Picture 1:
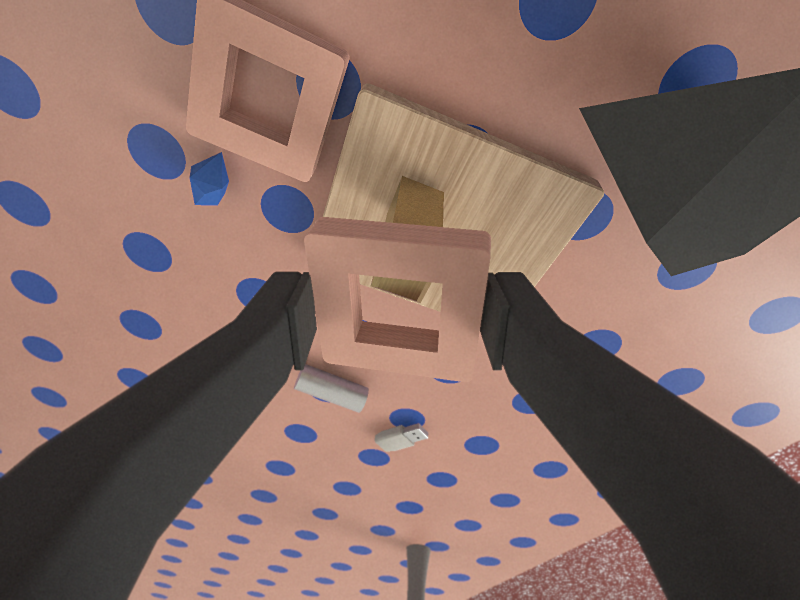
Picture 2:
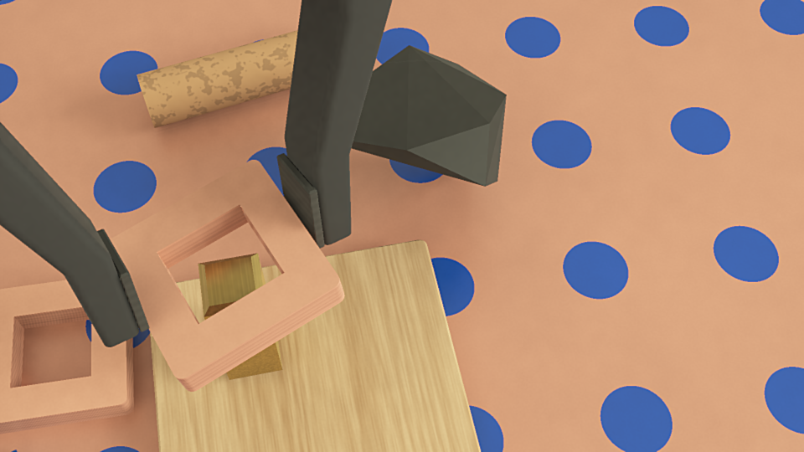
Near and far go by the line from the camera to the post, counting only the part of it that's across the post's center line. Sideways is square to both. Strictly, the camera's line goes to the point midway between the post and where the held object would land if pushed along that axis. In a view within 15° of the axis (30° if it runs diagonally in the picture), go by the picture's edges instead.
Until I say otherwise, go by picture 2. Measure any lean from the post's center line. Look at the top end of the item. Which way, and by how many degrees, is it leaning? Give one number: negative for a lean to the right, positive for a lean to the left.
+6°

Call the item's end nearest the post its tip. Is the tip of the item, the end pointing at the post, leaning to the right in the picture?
Yes

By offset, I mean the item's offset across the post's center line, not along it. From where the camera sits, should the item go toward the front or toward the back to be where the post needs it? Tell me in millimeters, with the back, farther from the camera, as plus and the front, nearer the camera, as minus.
+2 mm

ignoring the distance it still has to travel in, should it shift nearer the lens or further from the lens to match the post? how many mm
further from the lens, 2 mm

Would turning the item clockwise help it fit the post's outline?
Yes.
